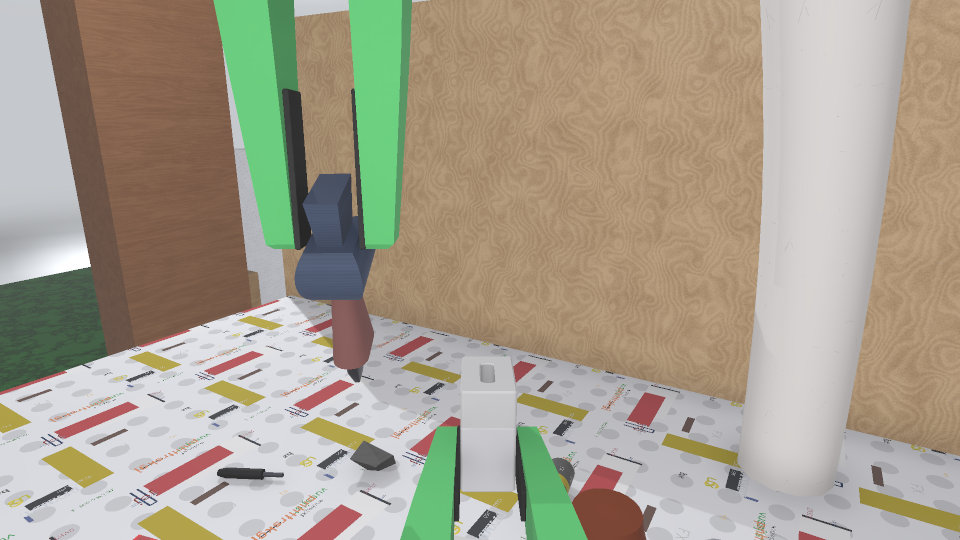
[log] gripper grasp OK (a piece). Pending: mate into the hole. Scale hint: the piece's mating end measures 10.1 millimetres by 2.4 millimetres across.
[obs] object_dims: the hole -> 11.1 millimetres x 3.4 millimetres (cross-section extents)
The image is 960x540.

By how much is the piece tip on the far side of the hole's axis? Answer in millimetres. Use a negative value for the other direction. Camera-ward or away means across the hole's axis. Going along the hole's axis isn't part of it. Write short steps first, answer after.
Tip at (359, 374), hole at (487, 372)
Gap along the axis ≈ 4.7 mm
Pushed straight in, it lands at (360, 393)
Its miss has a component of 15.5 px to the near side
Scale that way ≈ 1.85 px/mm
Offset = 15.5 / 1.85 = 8.4 mm
Final answer: -8.4
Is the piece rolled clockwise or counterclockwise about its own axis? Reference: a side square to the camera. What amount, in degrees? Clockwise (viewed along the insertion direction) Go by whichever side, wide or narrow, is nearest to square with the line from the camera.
clockwise, 16 degrees
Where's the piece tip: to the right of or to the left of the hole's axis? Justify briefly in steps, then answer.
Tip at (359, 374), hole at (487, 372)
Gap along the axis ≈ 4.7 mm
Pushed straight in, it lands at (360, 393)
Its miss has a component of 127.9 px left
Scale that way ≈ 4.18 px/mm
Offset = 127.9 / 4.18 = 30.6 mm
Final answer: left
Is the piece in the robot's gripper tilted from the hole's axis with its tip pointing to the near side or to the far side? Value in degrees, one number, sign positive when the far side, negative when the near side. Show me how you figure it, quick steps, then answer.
If it were straight, the piece would be seen about 65° from end-on
It's seen about 47° from end-on
Its rear end leans 65 - 47 = 18° to the near side, so its tip points to the far side
Final answer: 18
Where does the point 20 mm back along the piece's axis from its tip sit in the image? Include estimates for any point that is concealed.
(347, 304)
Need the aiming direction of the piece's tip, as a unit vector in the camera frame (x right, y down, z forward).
[0.00, 0.84, 0.55]
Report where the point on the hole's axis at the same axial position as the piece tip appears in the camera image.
(488, 355)
